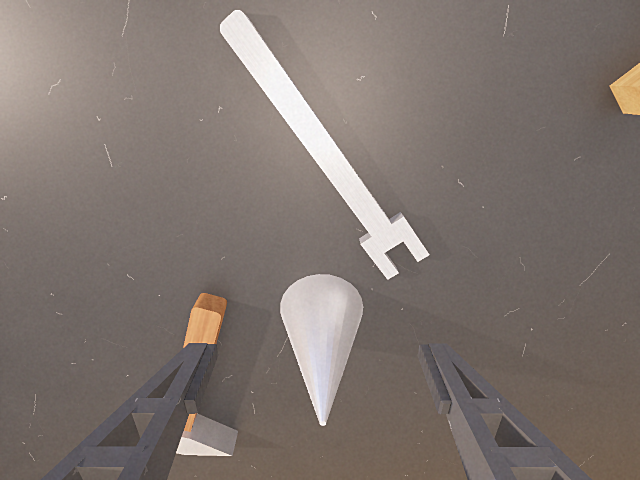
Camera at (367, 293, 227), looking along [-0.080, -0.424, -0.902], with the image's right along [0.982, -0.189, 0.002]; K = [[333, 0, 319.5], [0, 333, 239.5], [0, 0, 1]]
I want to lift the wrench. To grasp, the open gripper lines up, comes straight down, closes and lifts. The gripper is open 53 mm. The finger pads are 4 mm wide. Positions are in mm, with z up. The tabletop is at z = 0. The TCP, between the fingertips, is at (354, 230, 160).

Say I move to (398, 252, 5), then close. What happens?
A finger hits the wrench on the way in.
